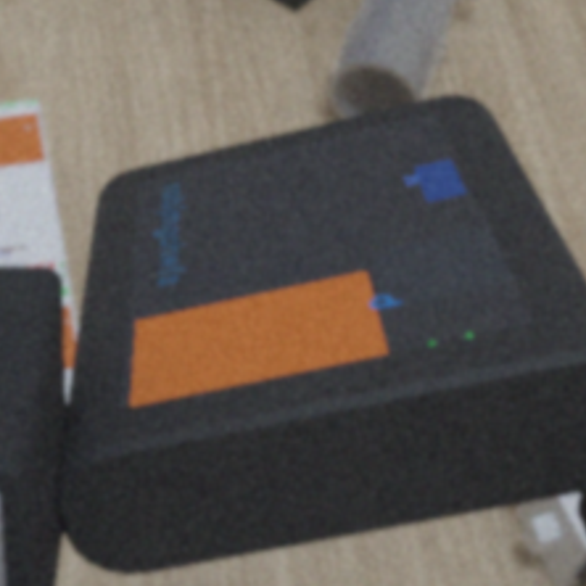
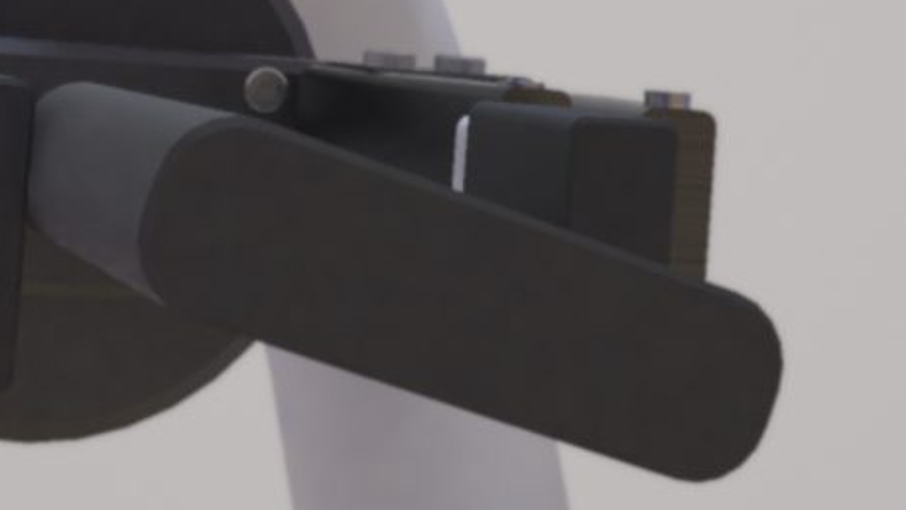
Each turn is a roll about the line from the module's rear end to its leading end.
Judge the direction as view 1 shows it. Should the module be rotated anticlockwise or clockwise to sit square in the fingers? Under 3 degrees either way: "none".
clockwise
